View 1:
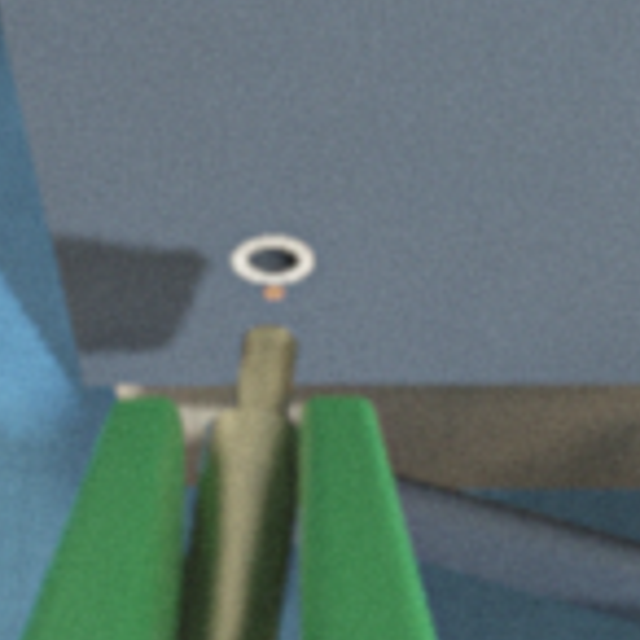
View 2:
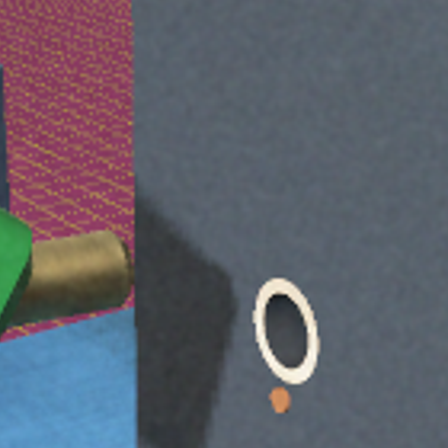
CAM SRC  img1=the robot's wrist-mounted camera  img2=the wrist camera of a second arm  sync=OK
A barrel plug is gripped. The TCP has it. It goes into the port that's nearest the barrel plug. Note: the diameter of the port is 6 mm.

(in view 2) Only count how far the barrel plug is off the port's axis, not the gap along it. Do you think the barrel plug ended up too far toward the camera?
Yes
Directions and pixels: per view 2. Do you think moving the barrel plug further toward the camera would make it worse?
Yes
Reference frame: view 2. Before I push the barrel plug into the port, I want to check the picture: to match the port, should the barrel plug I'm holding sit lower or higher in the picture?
lower
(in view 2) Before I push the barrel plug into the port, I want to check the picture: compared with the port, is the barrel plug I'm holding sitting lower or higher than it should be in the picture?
higher
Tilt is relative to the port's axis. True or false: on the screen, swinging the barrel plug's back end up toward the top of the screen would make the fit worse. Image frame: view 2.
True
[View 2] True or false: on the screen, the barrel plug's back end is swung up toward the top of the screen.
True
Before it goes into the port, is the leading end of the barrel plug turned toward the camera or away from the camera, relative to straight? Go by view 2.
toward
